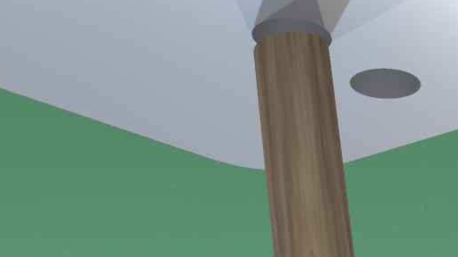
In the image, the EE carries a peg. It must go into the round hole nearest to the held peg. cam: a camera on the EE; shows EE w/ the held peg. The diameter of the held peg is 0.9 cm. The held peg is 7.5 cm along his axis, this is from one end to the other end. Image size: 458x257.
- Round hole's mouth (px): (291, 37)
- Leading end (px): (291, 50)
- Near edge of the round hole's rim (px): (293, 18)
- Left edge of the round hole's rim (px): (251, 34)
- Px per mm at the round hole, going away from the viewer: 3.9
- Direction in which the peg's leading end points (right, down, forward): [-0.14, -0.95, 0.26]
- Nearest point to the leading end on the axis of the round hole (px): (291, 50)
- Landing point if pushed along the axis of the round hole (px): (292, 36)
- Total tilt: 8.4°
